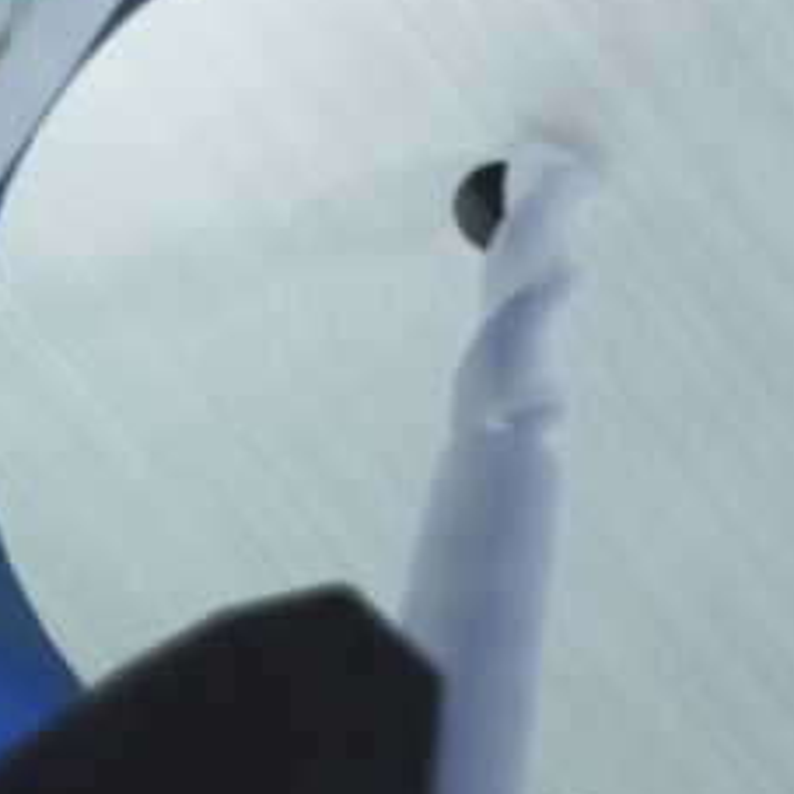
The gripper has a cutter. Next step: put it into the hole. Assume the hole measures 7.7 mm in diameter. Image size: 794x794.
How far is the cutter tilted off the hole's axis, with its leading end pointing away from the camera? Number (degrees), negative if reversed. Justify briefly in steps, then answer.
If it were straight, the cutter would be seen about 22° from end-on
It's seen about 20° from end-on
Its tail end leans 22 - 20 = 2° towards the camera, so its leading end points away from the camera
So: +2
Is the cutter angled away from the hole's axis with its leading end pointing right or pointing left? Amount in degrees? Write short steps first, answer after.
Leading end at [558, 170]
50 mm back along its center line: [497, 487]
If it were straight, that would be at [520, 512]
The difference has a component of 26.2 px left
At about 18.37 px/mm, that's 26.2 / 18.37 = 1.4 mm
Its tail end leans asin(1.4 / 50) = 2° that way, so its leading end points right
So: 2° right
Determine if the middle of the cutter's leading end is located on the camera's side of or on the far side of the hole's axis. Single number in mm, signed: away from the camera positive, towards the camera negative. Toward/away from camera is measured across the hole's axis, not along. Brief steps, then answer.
Leading end at [558, 170], hole at [504, 208]
Gap along the axis ≈ 2.0 mm
Pushed straight in, it lands at [559, 160]
Its miss has a component of 55.2 px towards the camera
Scale that way ≈ 12.55 px/mm
Offset = 55.2 / 12.55 = 4.4 mm
So: -4.4
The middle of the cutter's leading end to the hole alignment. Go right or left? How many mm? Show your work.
Leading end at [558, 170], hole at [504, 208]
Gap along the axis ≈ 2.0 mm
Pushed straight in, it lands at [559, 160]
Its miss has a component of 48.3 px right
Scale that way ≈ 13.45 px/mm
Offset = 48.3 / 13.45 = 3.6 mm
So: 3.6 mm left
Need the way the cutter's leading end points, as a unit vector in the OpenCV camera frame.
[0.09, -0.22, 0.97]
